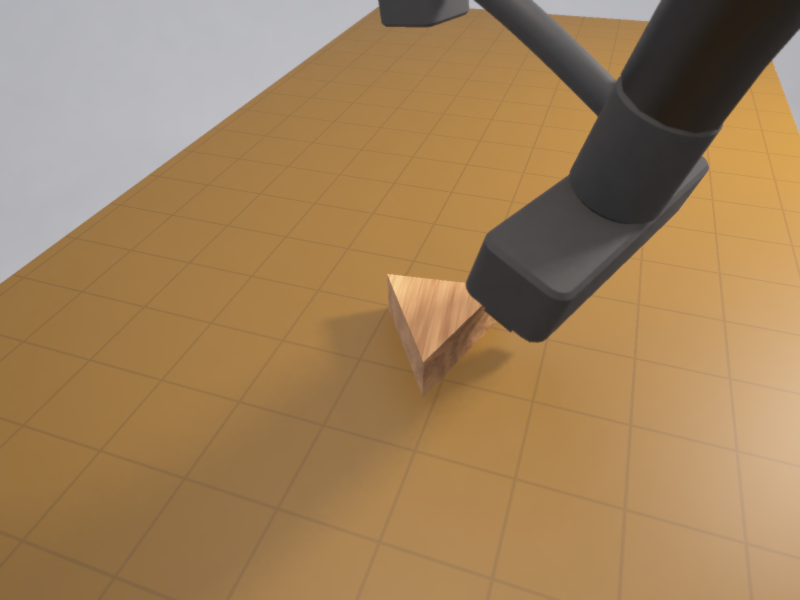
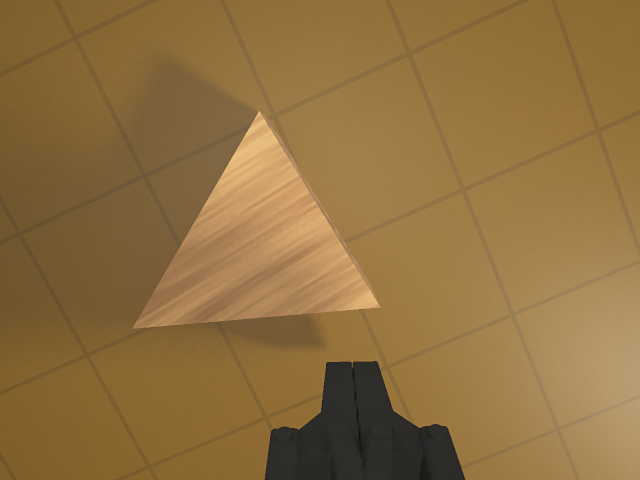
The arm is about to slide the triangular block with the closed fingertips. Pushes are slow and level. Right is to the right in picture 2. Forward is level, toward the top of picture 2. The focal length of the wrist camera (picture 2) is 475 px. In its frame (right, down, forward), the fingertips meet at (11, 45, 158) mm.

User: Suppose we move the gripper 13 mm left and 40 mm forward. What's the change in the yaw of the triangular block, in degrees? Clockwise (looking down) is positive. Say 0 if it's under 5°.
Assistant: -18

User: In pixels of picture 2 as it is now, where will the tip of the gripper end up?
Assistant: (312, 258)

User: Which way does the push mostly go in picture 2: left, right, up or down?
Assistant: up

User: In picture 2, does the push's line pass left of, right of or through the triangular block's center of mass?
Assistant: Right of it

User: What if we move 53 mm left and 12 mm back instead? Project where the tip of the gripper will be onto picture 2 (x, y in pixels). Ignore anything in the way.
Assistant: (193, 407)

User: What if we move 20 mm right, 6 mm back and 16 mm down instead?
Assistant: (403, 371)
